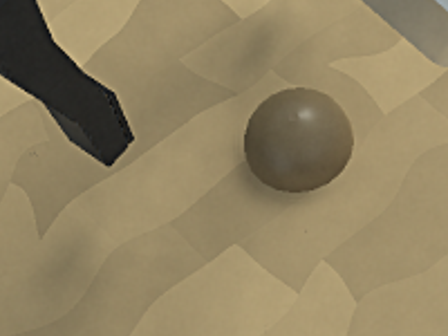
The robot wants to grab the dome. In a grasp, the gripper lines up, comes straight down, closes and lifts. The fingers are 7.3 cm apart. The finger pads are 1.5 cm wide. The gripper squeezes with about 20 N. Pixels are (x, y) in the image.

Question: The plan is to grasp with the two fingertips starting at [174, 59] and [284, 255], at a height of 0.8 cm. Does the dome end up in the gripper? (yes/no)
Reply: no
